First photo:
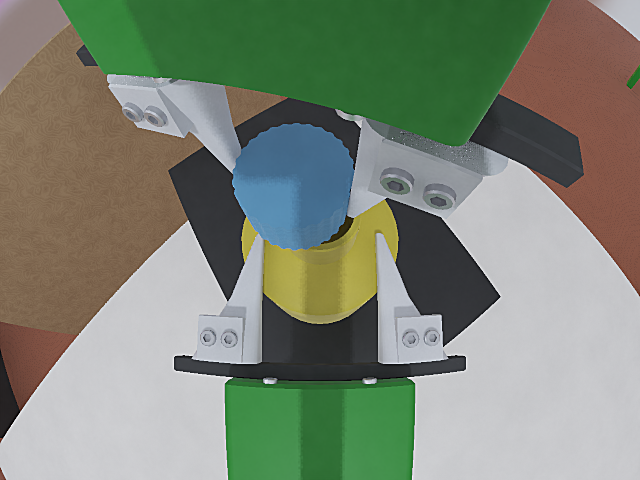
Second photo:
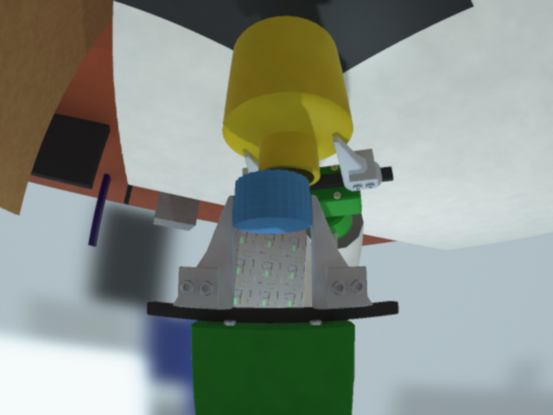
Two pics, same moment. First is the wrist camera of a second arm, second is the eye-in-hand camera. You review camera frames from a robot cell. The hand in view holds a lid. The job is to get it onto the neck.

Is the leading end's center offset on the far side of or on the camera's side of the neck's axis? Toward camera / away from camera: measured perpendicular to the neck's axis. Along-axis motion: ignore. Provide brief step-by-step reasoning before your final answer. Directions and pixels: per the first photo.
The first photo: leading end at x=297, y=200, neck at x=320, y=210
The second photo: leading end at x=272, y=184, neck at x=289, y=178
Let g be the gap along the axis, d the offset away from the first photo's camera, and s the offset to the right in the first photo
s ≈ -7.5 mm
In the first photo it looks 3.4 mm out along the axis: 0.42 g + 0.91 d + 0.08 s = 3.4
In the second photo it looks 2.6 mm out along the axis: 0.92 g - 0.37 d - 0.14 s = 2.6
Solving: g = 2.9 mm, d = 3.1 mm
=> Far side
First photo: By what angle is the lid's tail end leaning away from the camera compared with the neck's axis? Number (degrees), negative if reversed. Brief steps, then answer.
Leading end at x=297, y=200
20 mm back along its center line: x=292, y=171
If it were straight, that would be at x=292, y=169
The difference has a component of 1.5 px towards the camera
At about 2.95 px/mm, that's 1.5 / 2.95 = 0.5 mm
Its tail end leans asin(0.5 / 20) = 1° that way, so its leading end points away from the camera
=> -1
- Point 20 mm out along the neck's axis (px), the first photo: x=320, y=182
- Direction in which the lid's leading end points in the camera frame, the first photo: [0.00, 0.30, 0.95]
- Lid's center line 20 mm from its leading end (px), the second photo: x=272, y=226
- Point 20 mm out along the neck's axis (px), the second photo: x=290, y=219
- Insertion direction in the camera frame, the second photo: [-0.01, -0.95, 0.30]
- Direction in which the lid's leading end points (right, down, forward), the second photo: [-0.01, -0.96, 0.28]
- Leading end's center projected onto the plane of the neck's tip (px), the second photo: x=272, y=179
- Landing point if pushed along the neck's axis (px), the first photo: x=297, y=204
